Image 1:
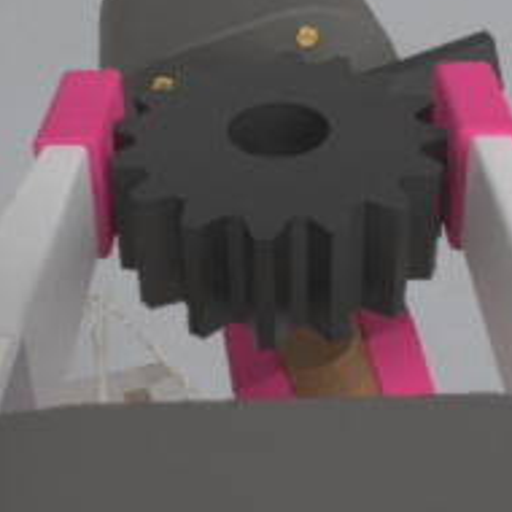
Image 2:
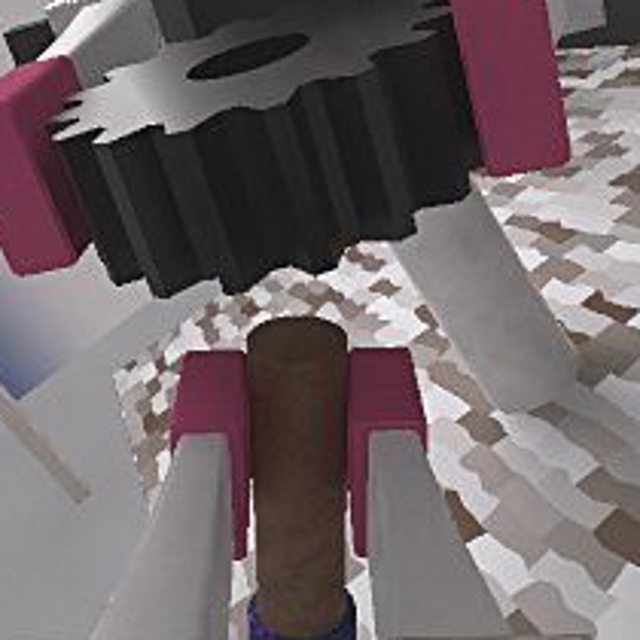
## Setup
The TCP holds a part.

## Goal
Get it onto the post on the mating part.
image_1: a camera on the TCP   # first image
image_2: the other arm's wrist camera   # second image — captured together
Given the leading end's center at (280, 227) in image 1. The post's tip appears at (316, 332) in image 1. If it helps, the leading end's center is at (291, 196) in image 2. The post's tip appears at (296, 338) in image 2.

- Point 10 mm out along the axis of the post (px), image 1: (299, 287)
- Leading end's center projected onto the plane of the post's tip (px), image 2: (294, 346)
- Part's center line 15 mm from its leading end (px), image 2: (253, 75)

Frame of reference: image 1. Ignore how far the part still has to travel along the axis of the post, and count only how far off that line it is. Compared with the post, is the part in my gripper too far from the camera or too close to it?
It's too far from the camera.

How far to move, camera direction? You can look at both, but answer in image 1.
2.1 mm toward the camera.

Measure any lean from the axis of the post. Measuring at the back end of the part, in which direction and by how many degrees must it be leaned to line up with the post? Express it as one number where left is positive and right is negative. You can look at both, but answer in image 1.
+15.2°

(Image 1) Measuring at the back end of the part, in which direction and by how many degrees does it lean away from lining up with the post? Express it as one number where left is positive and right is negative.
-15.2°
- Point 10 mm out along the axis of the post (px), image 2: (295, 267)
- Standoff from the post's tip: 20.1 mm
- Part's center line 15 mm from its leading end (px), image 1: (278, 141)
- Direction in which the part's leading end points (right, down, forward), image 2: [0.28, 0.86, 0.44]
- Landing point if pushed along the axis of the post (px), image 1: (314, 322)

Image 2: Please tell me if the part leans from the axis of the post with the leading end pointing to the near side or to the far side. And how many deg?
Far side, 0.3°
